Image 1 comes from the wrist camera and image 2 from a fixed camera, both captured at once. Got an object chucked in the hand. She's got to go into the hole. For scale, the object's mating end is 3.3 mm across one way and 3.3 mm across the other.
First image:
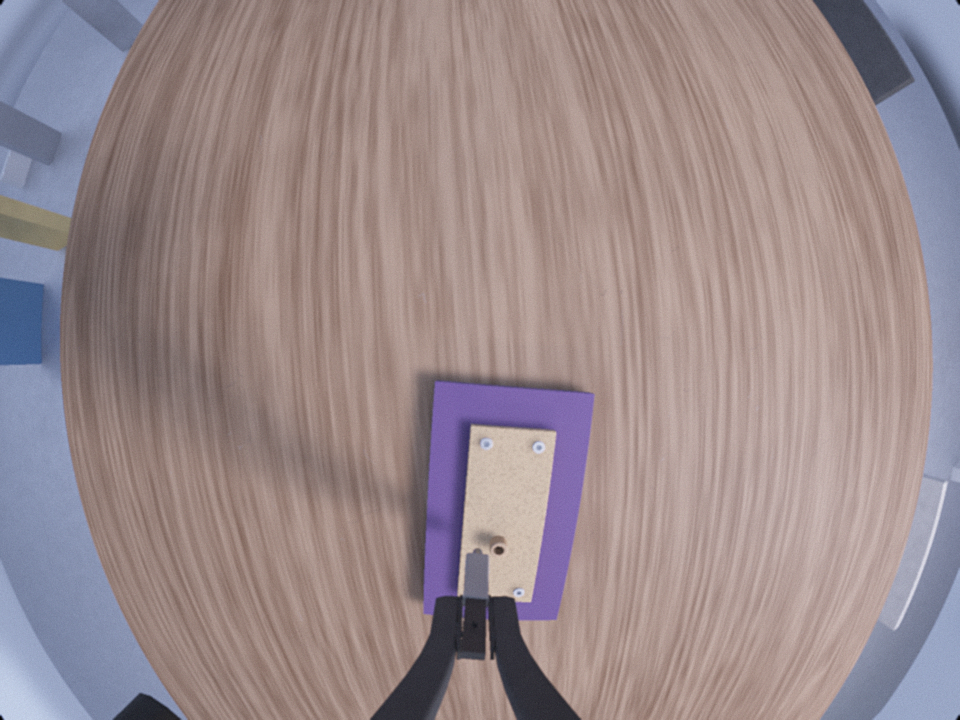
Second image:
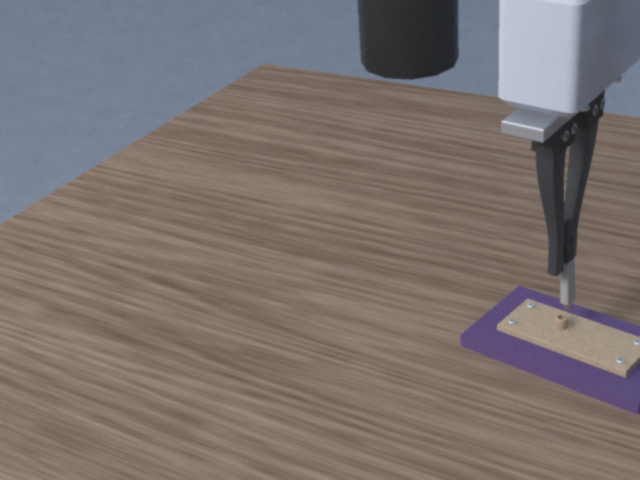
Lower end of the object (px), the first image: (477, 551)
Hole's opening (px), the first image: (498, 550)
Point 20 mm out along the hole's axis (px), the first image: (502, 583)
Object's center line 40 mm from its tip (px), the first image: (474, 633)
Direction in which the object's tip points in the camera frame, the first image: [0.02, -0.05, 1.00]
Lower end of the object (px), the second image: (568, 308)
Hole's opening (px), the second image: (561, 317)
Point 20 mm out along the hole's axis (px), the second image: (562, 282)
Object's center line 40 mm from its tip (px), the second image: (567, 237)
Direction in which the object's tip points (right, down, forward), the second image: [0.11, 0.88, 0.46]
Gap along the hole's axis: 0.6 mm
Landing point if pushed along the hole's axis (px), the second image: (568, 309)
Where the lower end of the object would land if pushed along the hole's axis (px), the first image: (477, 550)

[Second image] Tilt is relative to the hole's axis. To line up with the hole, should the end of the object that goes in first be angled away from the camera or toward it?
away

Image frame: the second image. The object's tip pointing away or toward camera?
toward

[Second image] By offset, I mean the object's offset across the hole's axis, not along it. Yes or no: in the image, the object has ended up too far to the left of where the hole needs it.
No

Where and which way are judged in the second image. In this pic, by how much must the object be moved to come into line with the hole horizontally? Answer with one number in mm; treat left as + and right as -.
+3.0 mm

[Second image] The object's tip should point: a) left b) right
a

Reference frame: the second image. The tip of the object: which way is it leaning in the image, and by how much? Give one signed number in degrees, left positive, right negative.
-2°

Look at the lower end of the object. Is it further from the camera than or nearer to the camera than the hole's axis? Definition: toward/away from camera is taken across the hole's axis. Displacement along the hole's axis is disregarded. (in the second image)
Further

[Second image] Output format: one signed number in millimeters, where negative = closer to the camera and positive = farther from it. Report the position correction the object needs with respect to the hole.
-6.5
